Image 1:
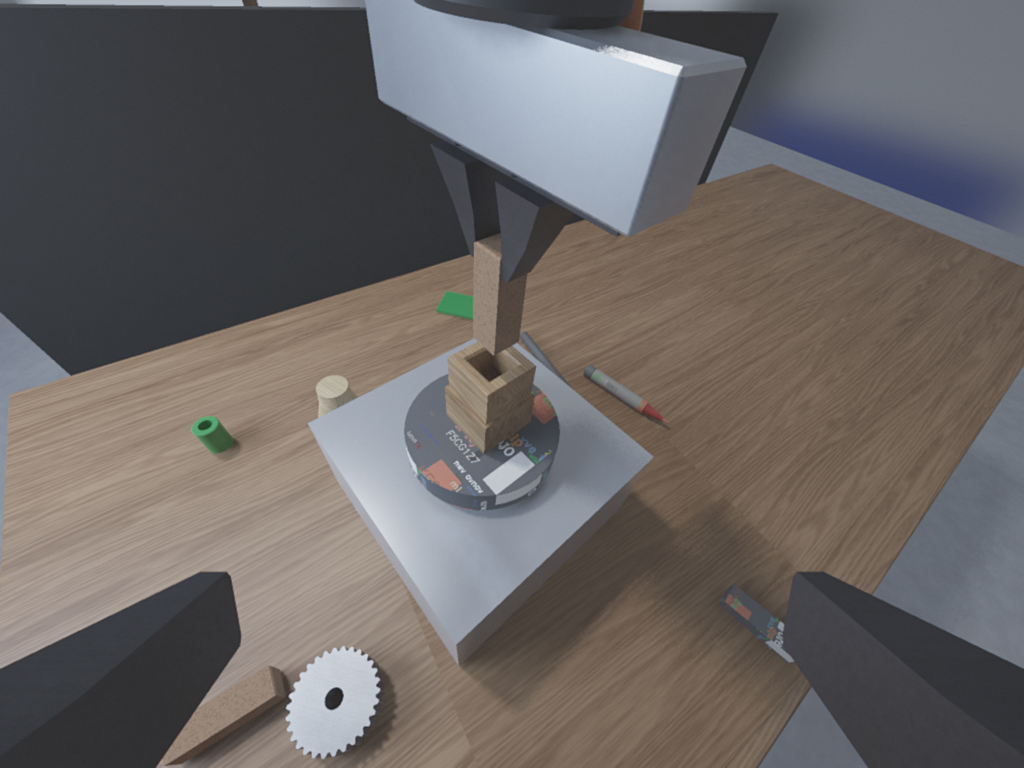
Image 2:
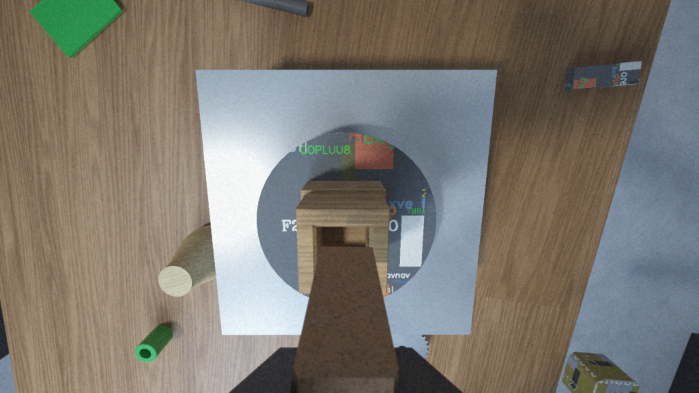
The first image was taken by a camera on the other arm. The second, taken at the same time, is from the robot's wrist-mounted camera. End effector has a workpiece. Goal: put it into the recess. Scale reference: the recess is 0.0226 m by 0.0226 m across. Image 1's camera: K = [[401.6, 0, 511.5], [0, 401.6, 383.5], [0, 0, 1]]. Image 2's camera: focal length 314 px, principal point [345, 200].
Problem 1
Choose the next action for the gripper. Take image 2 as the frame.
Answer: Shift the workpiece 1.5 mm to the left. Then slide it straight in.
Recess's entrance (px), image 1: [492, 361]
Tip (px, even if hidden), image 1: [495, 340]
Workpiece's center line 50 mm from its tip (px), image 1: [501, 265]
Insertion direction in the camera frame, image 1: [-0.08, 0.65, 0.75]
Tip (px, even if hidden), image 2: [346, 269]
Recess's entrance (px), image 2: [342, 252]
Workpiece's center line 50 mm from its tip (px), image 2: [345, 370]
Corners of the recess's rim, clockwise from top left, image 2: [316, 227], [369, 227], [368, 277], [317, 277]
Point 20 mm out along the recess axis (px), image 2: [342, 273]
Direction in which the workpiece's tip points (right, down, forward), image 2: [0.00, -0.22, 0.97]
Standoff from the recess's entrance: 17.9 mm
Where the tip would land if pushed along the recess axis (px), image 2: [346, 251]
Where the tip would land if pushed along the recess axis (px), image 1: [494, 362]
